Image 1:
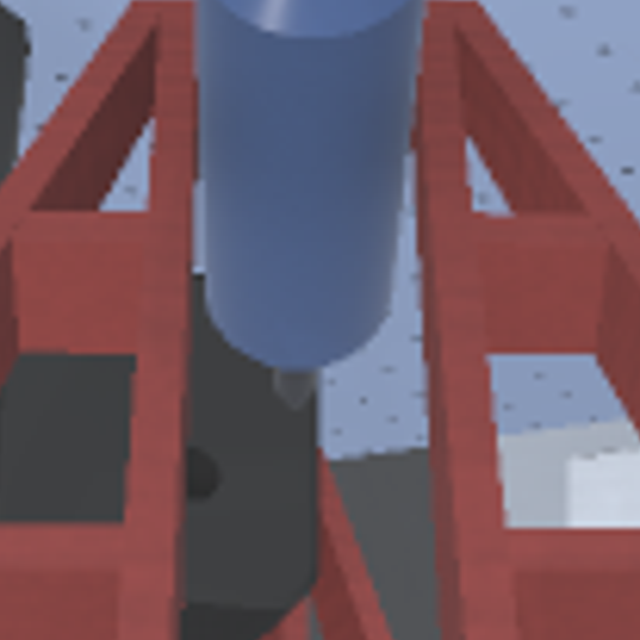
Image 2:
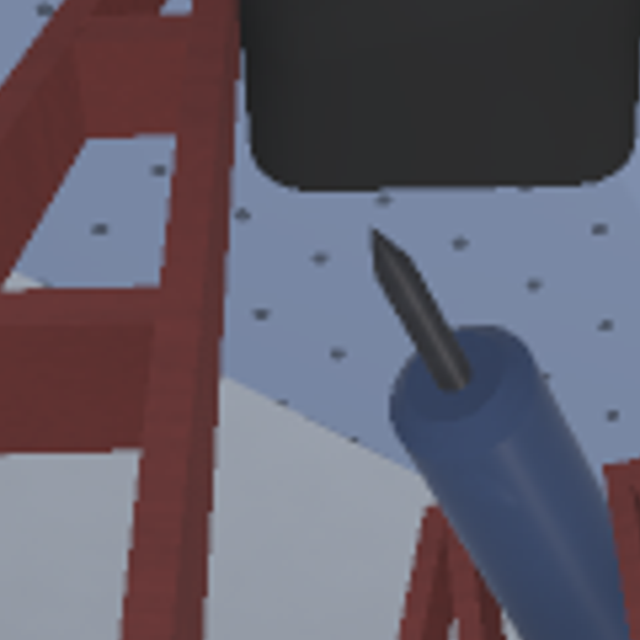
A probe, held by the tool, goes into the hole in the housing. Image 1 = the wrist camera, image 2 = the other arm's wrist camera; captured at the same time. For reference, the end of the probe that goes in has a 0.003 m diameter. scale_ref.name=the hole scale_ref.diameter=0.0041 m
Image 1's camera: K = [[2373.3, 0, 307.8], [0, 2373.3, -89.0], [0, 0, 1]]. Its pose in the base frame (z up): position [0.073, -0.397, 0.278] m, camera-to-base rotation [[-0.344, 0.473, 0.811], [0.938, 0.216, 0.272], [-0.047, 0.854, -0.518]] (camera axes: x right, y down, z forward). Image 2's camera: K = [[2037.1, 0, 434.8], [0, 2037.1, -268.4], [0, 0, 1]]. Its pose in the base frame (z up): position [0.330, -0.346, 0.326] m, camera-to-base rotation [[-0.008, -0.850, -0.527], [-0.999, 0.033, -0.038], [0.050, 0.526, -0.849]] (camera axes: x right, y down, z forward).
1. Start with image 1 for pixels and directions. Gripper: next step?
Tilt the probe's back end 19 deg to the right, pivoting on its tip. Move the probe 2.7 mm to the left. Then guide it straight in.
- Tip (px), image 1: (293, 407)
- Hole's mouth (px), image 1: (194, 474)
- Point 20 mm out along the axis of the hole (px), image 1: (285, 366)
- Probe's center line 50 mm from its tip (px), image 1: (308, 28)
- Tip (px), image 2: (372, 230)
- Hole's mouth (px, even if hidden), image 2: (408, 89)
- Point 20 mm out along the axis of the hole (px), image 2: (411, 280)
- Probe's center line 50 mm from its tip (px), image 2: (577, 596)
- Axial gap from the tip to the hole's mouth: 14.1 mm
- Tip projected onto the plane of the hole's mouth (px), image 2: (367, 91)
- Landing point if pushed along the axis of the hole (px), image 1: (228, 480)
